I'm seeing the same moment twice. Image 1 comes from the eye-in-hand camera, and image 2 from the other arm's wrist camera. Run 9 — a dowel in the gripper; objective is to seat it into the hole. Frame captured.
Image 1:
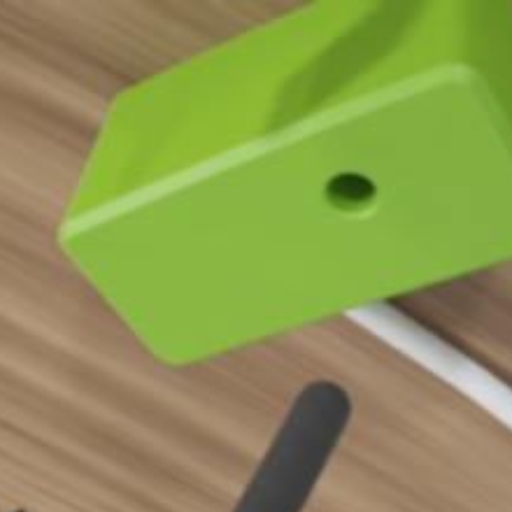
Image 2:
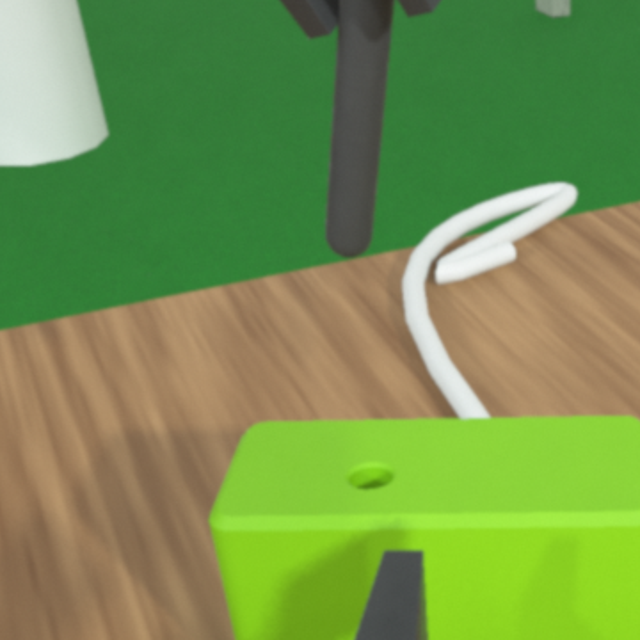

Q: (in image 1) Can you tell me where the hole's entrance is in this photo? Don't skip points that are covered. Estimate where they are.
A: (351, 195)
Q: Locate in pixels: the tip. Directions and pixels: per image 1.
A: (332, 390)
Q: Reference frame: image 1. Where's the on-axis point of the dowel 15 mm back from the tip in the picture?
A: (287, 473)
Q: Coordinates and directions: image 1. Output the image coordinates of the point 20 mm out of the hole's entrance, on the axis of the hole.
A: (337, 284)
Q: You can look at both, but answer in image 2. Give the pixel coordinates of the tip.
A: (347, 254)
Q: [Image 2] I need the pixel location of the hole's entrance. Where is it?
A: (370, 475)
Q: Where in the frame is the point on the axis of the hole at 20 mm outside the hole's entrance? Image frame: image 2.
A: (357, 366)
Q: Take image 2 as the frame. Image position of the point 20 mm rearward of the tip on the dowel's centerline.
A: (357, 126)
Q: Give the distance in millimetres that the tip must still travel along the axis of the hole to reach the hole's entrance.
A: 37 mm
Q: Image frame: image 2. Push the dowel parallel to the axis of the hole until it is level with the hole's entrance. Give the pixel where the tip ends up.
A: (372, 466)
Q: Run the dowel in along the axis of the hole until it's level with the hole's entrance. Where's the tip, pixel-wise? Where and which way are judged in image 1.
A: (361, 210)
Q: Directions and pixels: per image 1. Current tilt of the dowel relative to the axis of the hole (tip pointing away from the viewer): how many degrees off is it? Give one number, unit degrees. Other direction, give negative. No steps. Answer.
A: -1
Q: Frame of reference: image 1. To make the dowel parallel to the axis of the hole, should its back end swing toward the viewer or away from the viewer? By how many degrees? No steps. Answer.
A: 1 deg toward
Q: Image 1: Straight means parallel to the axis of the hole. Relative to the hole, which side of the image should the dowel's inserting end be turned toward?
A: Left
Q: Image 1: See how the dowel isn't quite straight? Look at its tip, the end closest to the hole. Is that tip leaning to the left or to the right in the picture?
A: Right
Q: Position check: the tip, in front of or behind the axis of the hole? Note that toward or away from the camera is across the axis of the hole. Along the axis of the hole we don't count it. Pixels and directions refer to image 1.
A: behind
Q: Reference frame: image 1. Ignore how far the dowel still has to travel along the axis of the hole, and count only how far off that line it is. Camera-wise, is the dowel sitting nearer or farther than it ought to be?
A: farther
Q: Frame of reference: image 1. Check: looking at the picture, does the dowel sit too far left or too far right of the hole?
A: Too far right
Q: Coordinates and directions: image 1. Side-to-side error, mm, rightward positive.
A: 2 mm
